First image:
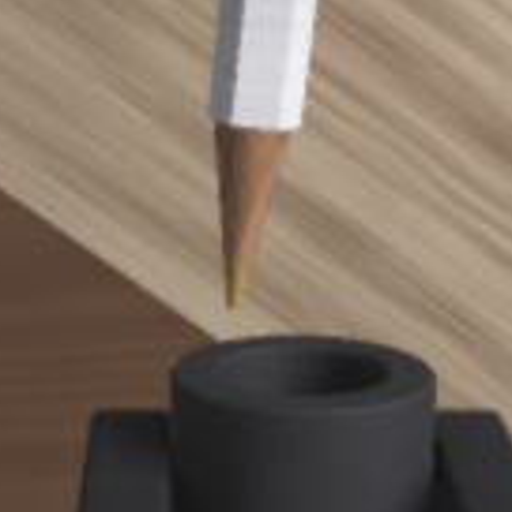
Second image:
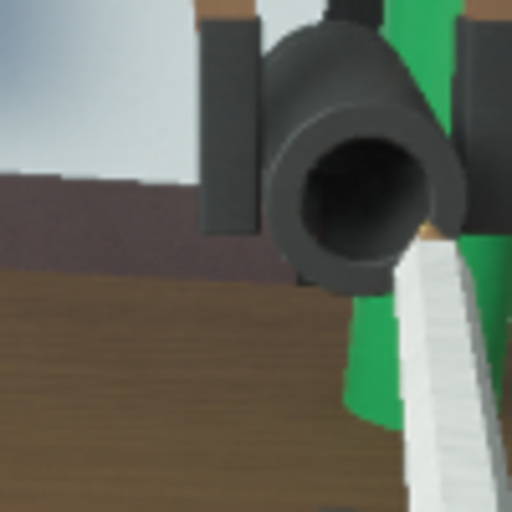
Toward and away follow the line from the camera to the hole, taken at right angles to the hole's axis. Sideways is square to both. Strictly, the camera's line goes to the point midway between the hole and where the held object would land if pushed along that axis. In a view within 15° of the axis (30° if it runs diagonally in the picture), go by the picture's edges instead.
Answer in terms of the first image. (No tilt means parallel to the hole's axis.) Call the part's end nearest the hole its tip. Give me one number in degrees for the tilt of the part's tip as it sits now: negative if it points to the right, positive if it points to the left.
+6°
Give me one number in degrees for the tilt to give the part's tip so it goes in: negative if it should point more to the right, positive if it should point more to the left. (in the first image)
-6°
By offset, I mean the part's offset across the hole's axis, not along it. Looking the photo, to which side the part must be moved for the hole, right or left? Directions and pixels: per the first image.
Right
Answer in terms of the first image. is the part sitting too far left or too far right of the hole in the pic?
too far left
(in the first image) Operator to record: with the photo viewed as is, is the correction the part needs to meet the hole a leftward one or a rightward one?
Rightward
